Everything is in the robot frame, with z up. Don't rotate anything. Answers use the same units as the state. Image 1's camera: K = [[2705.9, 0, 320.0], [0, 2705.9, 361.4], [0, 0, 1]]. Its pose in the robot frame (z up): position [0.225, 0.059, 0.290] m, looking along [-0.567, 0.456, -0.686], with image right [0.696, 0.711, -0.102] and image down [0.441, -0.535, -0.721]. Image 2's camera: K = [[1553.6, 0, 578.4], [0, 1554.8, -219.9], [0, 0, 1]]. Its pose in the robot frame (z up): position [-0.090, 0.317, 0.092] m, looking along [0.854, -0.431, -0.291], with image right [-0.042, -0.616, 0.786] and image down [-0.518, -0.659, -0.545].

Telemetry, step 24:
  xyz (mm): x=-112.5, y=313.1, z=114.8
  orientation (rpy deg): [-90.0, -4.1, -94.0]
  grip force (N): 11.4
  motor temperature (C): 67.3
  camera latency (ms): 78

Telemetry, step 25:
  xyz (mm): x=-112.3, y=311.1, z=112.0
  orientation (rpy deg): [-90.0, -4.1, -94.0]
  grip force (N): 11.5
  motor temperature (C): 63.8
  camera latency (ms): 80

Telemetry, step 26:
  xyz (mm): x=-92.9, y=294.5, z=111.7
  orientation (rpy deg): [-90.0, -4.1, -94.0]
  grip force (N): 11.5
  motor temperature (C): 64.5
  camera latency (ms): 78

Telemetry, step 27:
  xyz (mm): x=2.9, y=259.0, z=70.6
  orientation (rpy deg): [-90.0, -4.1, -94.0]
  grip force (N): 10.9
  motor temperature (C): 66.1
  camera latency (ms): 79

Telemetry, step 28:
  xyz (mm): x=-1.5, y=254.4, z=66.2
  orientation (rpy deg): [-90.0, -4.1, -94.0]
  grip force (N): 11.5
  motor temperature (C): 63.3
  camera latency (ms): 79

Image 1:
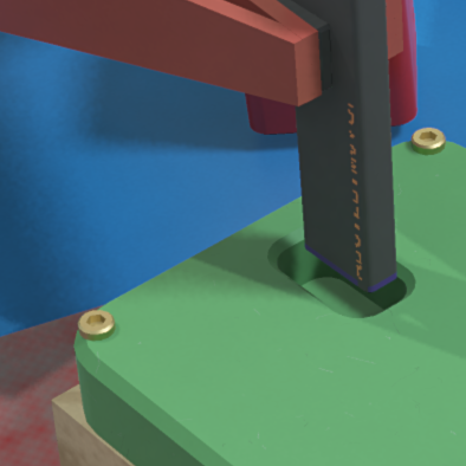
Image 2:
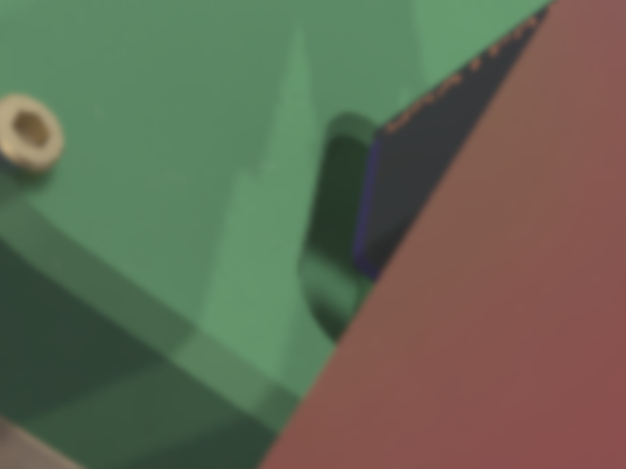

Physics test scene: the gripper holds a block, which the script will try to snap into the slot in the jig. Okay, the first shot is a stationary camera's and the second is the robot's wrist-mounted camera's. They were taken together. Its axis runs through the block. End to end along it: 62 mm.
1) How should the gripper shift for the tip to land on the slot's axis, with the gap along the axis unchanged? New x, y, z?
x=-2.9, y=253.7, z=66.3
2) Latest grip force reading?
11.5 N
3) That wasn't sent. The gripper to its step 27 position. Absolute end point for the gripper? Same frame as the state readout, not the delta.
x=2.9, y=259.0, z=70.6
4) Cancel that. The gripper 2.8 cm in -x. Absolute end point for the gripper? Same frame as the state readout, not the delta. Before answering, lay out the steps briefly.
Now at x=-1.5, y=254.4, z=66.2
Move by x=-28.0, y=0.0, z=0.0
x: -1.5 - 28.0 = -29.5
y: 254.4 + 0.0 = 254.4
z: 66.2 + 0.0 = 66.2
So: x=-29.5, y=254.4, z=66.2
